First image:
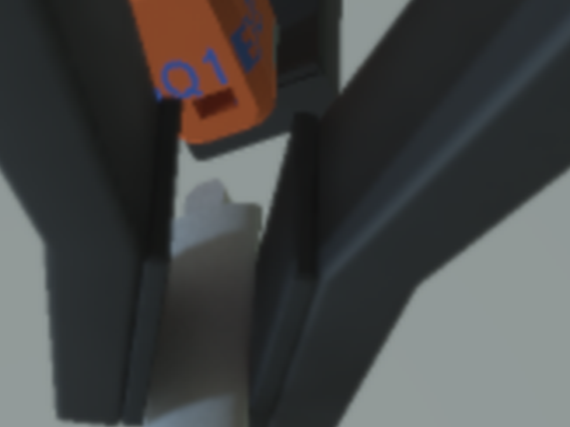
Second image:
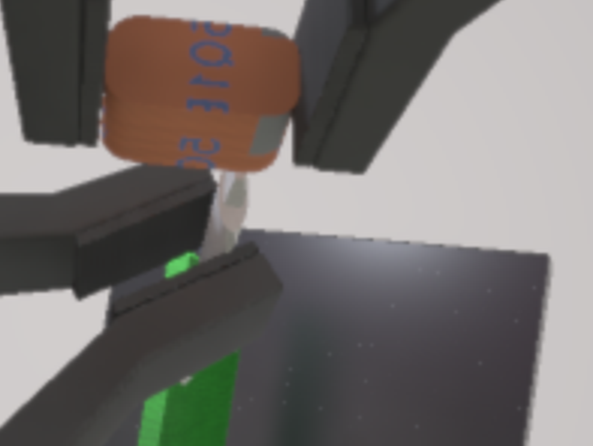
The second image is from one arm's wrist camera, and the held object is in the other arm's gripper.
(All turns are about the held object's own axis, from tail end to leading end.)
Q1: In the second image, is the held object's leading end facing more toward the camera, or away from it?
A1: toward
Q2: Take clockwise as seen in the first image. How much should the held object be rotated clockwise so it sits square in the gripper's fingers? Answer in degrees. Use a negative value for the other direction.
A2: 31
